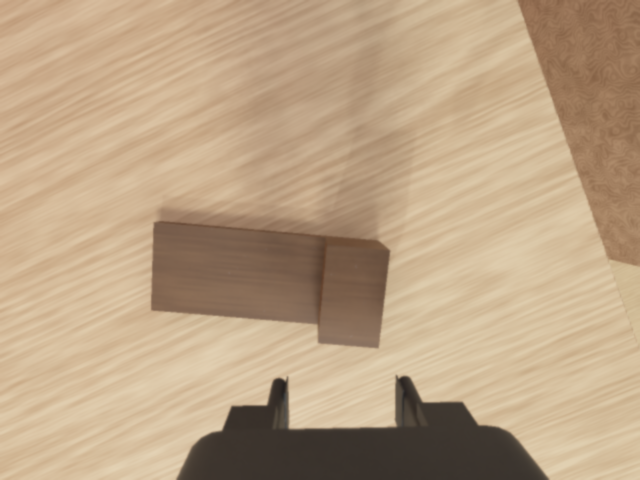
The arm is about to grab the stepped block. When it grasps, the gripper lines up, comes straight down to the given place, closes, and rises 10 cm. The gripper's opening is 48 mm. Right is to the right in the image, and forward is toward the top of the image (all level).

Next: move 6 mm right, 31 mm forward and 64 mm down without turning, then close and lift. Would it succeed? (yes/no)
yes

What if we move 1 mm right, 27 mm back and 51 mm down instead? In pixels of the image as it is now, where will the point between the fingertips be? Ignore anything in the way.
(338, 393)

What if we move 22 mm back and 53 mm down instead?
(335, 383)

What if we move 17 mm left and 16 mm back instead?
(304, 431)

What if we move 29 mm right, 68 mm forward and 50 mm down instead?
(389, 236)
